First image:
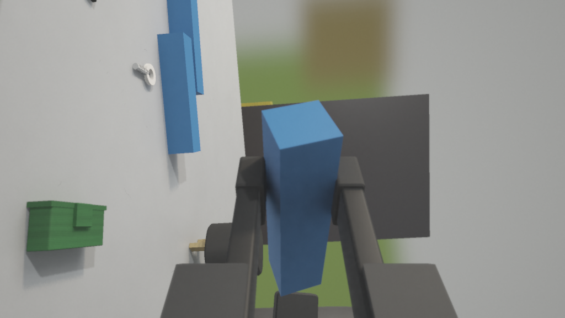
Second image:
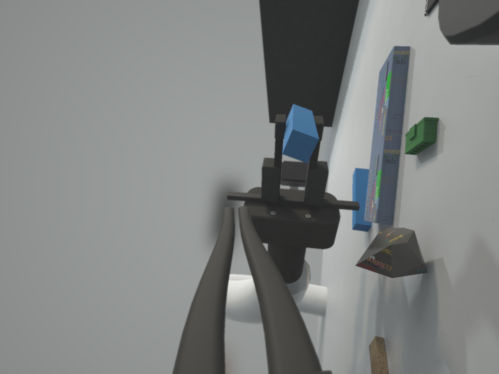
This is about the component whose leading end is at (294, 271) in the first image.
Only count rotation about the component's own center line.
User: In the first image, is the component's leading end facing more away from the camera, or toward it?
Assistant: Away

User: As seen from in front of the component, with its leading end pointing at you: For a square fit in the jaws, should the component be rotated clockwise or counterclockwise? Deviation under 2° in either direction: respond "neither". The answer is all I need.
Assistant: Counterclockwise
